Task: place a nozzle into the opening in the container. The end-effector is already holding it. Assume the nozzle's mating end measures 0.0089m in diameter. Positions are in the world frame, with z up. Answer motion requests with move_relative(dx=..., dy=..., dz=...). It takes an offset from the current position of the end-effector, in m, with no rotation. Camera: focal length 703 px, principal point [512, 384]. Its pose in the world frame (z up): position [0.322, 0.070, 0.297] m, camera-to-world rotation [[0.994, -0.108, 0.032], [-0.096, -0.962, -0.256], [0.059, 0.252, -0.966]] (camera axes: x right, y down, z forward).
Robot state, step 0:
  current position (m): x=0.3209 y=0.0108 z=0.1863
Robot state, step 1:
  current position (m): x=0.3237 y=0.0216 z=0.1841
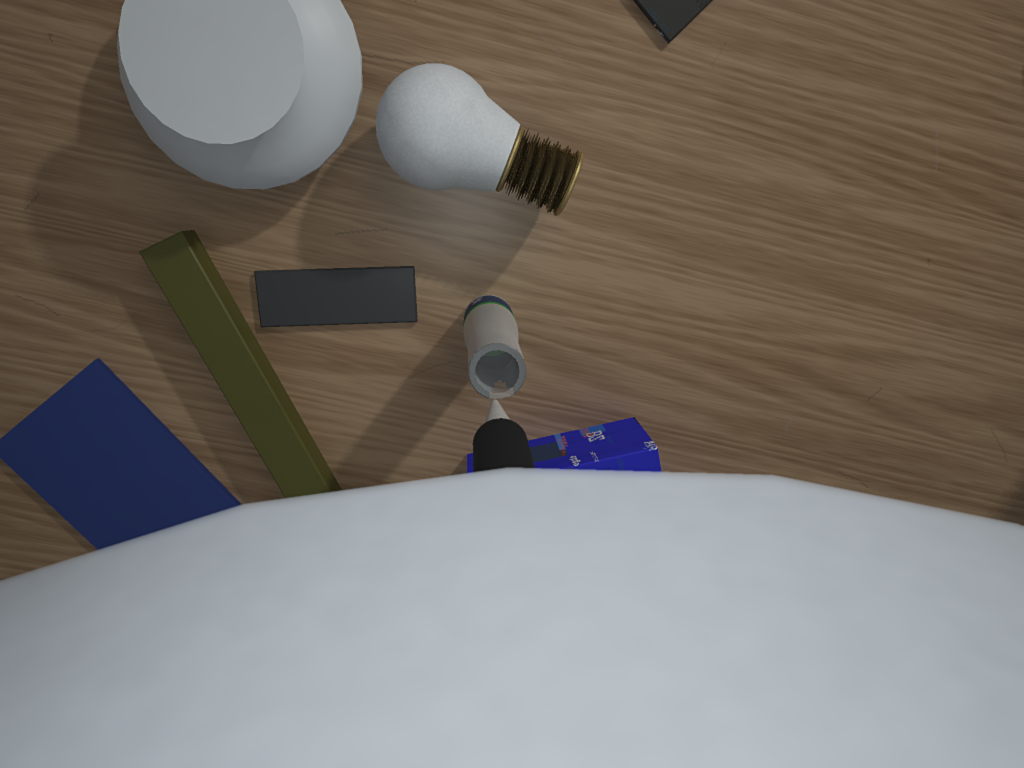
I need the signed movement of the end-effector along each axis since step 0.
x=0.0028 y=0.0108 z=-0.0022
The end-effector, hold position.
move_relative(dx=0.0000, dy=0.0000, dz=0.0000)
